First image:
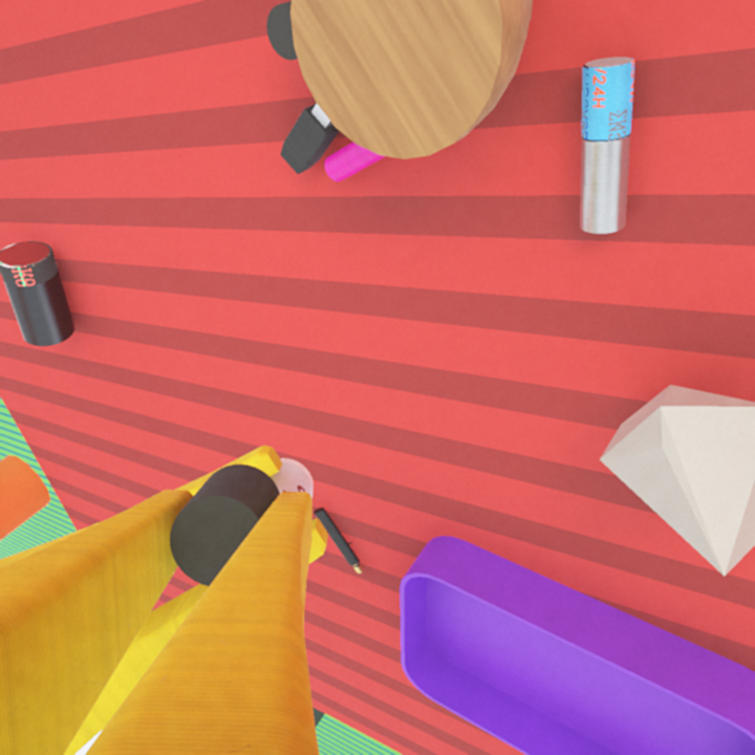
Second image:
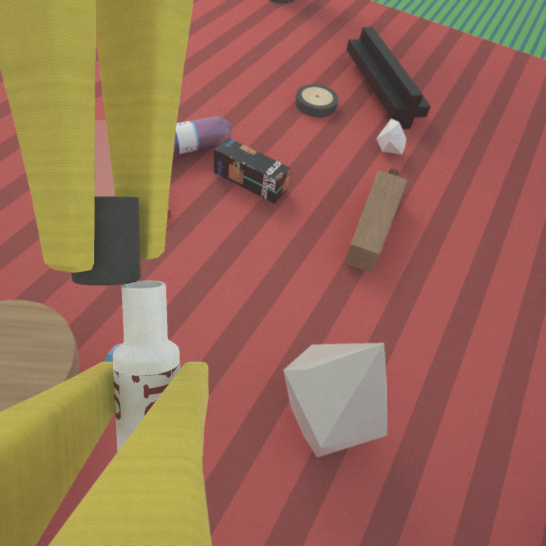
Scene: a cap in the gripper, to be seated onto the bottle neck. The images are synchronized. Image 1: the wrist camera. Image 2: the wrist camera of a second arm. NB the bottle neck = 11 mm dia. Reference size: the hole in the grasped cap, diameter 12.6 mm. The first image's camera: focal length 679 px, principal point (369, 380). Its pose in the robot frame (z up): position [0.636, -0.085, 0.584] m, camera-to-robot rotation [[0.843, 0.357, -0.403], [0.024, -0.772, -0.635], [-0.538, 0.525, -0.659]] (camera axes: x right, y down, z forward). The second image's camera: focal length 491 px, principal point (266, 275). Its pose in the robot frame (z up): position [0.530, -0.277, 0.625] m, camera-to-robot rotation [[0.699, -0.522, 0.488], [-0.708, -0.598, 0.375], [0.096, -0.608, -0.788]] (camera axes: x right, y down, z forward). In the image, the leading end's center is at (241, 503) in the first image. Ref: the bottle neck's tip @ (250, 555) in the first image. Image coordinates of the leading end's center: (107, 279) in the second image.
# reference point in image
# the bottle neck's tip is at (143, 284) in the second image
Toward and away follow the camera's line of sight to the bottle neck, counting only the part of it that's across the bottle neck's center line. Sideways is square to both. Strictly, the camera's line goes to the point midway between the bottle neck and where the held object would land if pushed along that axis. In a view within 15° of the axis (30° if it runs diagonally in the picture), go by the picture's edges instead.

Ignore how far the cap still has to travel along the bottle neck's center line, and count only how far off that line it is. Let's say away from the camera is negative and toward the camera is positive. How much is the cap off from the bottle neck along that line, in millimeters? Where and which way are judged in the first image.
+9.6 mm
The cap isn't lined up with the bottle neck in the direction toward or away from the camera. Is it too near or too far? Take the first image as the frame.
Too near
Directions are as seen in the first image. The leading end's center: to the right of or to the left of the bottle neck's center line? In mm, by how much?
7.3 mm left
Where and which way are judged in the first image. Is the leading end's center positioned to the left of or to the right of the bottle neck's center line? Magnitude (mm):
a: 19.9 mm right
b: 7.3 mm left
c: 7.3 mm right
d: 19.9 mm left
b
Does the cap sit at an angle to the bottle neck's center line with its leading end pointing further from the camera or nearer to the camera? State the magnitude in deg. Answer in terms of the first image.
1° further
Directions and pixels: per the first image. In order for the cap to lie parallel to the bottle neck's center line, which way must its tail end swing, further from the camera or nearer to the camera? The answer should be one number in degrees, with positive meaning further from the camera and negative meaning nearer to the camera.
+1
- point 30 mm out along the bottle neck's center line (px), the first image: (215, 625)
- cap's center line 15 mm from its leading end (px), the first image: (225, 528)
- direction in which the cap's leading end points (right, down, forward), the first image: [0.01, -0.15, 0.99]
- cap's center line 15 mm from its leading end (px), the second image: (104, 223)
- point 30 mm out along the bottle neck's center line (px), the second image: (139, 165)
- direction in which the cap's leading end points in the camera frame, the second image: [-0.01, 0.99, 0.17]
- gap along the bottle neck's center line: 0.3 mm
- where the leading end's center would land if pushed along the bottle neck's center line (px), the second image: (107, 280)
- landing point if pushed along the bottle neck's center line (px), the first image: (241, 502)
